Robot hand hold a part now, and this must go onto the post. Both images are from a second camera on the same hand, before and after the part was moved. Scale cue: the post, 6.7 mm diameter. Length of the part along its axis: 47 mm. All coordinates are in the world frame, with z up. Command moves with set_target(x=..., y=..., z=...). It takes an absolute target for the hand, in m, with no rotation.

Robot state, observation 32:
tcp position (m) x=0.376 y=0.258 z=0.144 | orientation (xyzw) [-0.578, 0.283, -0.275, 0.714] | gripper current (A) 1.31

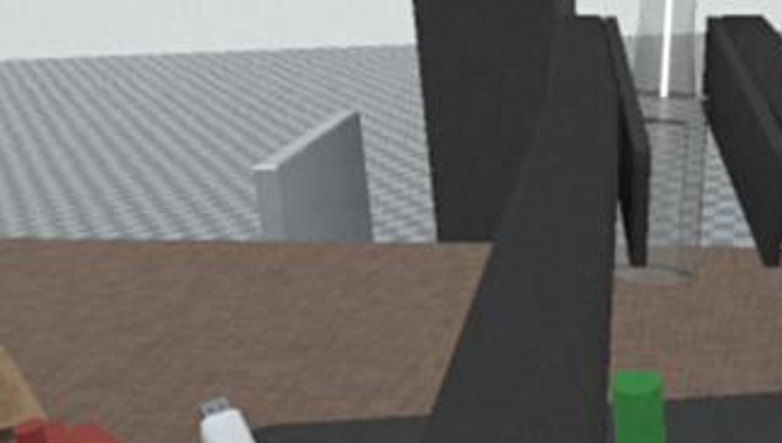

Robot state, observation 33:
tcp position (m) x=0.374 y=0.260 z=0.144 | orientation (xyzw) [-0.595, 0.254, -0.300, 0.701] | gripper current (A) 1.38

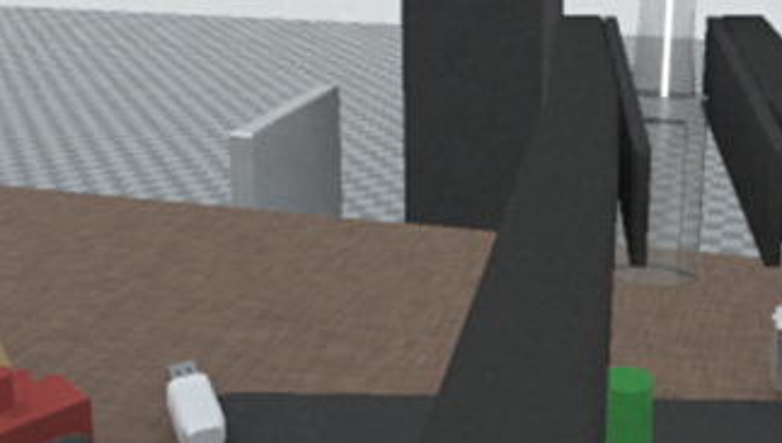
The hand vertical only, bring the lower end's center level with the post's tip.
set_target(x=0.374, y=0.260, z=0.131)
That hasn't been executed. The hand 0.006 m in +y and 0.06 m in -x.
set_target(x=0.314, y=0.266, z=0.144)
